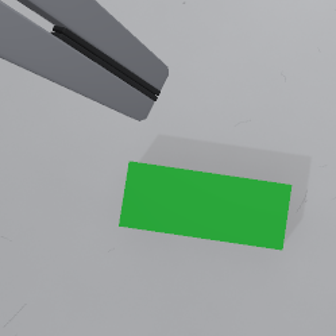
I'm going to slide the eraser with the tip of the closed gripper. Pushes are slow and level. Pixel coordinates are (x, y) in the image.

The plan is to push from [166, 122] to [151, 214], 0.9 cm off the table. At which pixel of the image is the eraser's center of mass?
[207, 205]

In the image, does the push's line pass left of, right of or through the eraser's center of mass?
Left of it

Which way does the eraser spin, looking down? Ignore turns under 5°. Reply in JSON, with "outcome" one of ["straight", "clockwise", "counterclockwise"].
{"outcome": "counterclockwise"}
